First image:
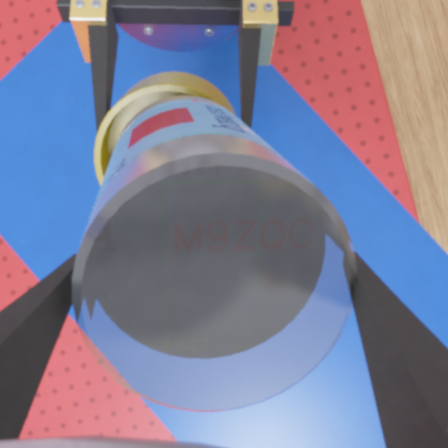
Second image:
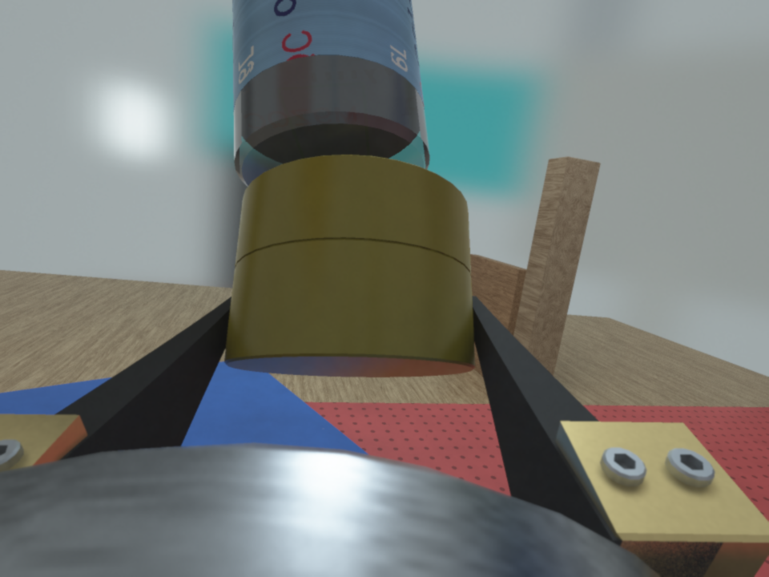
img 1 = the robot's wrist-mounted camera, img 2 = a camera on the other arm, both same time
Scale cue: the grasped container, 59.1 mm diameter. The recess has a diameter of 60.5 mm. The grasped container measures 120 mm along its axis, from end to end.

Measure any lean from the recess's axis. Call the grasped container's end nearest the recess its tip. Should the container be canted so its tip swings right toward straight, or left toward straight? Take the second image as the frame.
Left
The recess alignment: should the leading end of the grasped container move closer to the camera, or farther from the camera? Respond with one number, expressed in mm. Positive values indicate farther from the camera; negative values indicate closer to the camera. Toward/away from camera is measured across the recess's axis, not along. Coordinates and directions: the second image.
+0.1
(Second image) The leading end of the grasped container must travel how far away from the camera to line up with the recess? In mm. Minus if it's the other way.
+0.1
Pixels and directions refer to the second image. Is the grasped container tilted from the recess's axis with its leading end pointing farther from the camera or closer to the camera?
Farther
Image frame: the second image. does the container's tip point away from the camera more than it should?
yes
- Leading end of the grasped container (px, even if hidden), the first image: (185, 169)
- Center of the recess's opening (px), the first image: (170, 163)
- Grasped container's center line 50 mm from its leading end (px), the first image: (194, 203)
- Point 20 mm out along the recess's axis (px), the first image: (167, 176)
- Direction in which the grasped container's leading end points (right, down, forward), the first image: [-0.13, -0.39, 0.91]
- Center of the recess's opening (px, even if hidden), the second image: (357, 216)
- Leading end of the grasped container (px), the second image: (335, 176)
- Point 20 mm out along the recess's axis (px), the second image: (359, 158)
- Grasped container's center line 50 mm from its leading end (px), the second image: (326, 40)
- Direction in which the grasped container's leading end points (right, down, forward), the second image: [0.09, 0.97, -0.21]
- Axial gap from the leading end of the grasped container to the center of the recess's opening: 12.9 mm
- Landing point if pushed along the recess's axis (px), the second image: (333, 215)
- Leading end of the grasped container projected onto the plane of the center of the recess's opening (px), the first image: (186, 161)
